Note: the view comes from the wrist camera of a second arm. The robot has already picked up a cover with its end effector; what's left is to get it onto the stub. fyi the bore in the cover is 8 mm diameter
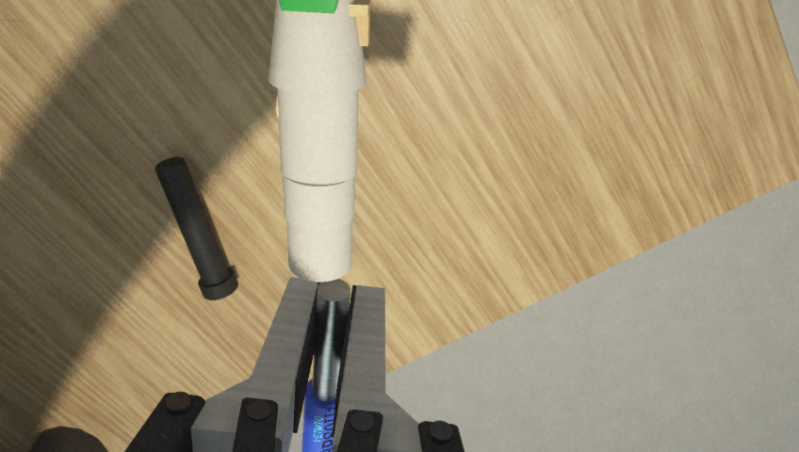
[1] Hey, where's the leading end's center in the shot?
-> (320, 264)
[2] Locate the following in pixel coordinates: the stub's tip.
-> (334, 289)
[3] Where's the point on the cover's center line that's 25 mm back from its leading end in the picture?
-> (319, 157)
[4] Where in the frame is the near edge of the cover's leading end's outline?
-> (318, 282)
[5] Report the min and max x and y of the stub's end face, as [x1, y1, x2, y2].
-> [317, 278, 350, 301]
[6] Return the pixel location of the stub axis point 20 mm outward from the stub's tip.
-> (339, 220)
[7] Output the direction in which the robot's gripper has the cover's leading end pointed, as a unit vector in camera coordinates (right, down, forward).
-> [-0.05, 0.87, 0.50]
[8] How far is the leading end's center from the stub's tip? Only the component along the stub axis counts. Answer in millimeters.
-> 11 mm
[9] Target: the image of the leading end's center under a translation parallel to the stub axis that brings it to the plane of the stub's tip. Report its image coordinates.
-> (318, 303)
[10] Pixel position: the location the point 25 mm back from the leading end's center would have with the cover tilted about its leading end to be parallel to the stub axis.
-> (326, 165)
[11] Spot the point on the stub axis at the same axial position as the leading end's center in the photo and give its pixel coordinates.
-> (337, 251)
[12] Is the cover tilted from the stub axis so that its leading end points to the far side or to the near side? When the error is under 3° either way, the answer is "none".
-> near side
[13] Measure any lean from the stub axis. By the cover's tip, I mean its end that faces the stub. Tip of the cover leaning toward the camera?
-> Yes
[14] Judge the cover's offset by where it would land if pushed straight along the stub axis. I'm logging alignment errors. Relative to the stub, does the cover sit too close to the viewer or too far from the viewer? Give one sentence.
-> It sits too close to the viewer.
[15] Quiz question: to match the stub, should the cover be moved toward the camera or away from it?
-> Away from it
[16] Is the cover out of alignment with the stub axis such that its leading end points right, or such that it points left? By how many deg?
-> 4° right
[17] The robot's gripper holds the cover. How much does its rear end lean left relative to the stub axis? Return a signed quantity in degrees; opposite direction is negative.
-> 4
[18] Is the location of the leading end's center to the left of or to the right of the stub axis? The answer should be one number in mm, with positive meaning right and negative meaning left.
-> -3
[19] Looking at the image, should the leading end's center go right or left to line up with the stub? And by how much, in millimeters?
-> 3 mm right
